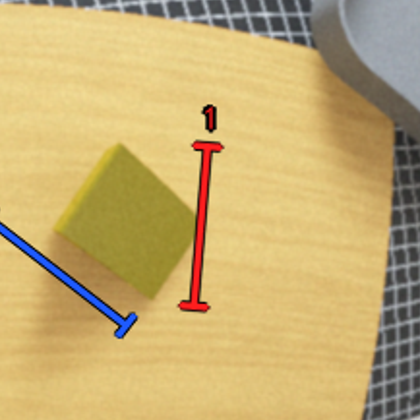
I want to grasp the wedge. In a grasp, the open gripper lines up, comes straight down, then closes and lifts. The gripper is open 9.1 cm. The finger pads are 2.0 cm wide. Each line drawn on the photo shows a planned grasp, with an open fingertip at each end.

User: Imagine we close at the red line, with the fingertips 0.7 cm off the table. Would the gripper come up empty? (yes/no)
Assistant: yes
